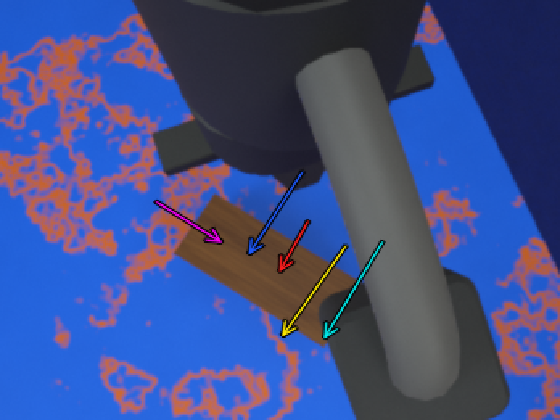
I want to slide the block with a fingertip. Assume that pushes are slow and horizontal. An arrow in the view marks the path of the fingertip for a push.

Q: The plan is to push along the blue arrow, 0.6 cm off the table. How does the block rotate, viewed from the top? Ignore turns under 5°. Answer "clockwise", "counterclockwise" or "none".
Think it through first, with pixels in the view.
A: The push goes from [302, 172] to [249, 252].
In the view, it goes mostly down.
The center of mass is at [269, 271].
The push's line passes left of the center of mass.
Pushing down, left of the center of mass, turns it counterclockwise.
Answer: counterclockwise
